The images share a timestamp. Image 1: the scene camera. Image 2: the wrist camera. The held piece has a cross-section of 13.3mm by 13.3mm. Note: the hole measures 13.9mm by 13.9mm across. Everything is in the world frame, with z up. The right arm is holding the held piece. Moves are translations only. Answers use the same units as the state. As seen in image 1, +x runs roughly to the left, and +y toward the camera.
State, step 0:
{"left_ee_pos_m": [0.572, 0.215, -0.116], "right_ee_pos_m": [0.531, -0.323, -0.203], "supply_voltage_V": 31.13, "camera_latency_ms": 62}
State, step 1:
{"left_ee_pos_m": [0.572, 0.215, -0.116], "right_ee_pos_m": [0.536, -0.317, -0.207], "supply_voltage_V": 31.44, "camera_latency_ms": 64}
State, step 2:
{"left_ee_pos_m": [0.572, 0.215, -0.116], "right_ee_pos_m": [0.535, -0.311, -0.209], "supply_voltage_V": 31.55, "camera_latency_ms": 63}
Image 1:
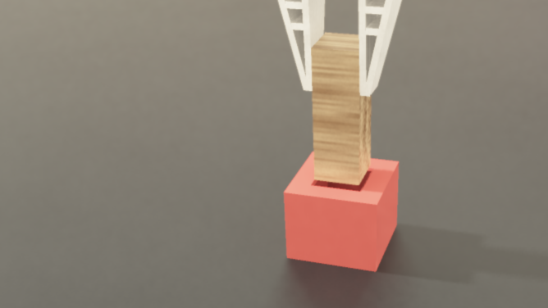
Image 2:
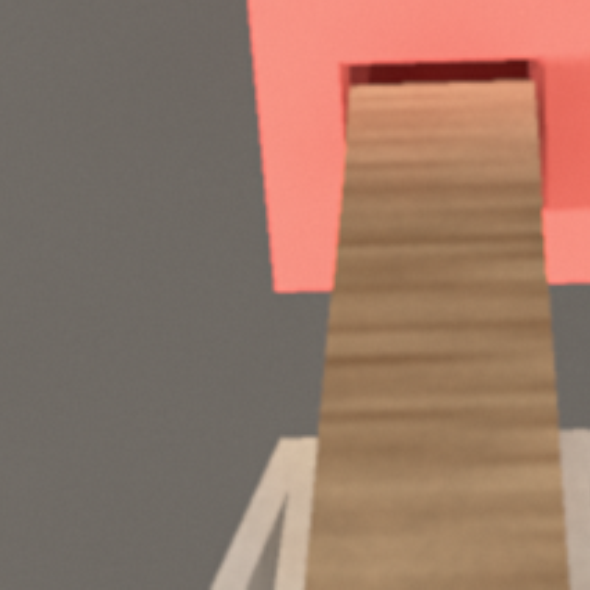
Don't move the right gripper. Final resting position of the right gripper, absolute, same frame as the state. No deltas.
[0.535, -0.311, -0.209]
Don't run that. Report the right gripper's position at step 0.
[0.531, -0.323, -0.203]
